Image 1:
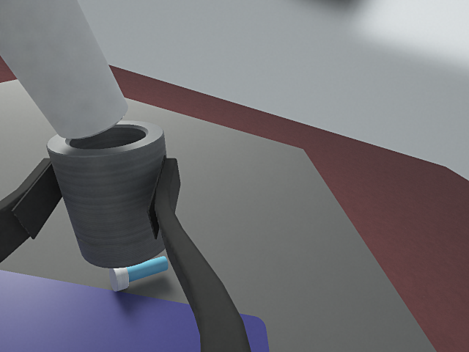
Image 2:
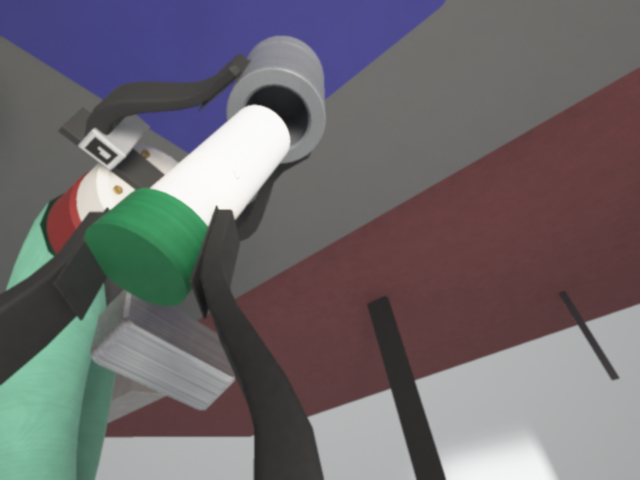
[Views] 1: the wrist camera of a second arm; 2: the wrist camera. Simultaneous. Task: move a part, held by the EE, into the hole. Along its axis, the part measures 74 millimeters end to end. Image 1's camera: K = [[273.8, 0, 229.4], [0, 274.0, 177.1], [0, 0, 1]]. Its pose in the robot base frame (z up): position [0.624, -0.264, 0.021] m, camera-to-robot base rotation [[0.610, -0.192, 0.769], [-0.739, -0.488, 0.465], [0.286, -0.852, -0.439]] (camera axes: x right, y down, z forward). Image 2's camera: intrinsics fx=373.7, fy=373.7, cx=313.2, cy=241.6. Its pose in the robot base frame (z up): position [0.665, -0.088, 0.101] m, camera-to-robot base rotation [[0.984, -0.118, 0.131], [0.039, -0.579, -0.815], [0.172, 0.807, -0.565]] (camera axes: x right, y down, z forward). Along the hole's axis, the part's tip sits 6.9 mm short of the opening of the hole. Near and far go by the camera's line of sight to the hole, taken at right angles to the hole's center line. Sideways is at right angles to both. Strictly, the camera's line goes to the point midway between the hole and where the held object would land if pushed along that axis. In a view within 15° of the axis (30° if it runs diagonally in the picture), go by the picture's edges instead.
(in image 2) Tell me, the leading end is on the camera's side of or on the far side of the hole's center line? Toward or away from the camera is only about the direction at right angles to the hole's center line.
far side

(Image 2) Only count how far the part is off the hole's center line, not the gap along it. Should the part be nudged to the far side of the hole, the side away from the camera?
No

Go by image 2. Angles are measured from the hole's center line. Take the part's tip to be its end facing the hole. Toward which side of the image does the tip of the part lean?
Right

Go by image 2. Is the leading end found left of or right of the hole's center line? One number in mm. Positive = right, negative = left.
-4

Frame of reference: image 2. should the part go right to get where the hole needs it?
yes

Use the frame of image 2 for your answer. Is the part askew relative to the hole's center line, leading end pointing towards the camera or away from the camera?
towards

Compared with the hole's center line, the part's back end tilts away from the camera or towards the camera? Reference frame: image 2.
away
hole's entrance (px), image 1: (108, 135)
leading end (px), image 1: (95, 120)
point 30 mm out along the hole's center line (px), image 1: (88, 40)
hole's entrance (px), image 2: (276, 120)
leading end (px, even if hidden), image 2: (262, 134)
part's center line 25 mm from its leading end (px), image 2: (231, 167)
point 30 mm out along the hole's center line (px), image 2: (268, 158)
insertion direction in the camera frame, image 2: [0.01, -0.67, 0.74]
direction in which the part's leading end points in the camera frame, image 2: [0.33, -0.64, 0.69]
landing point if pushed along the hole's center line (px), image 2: (264, 126)
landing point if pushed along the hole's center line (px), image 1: (99, 140)

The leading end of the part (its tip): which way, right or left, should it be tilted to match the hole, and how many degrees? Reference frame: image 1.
Left, 16.3°

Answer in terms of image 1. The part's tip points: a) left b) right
b
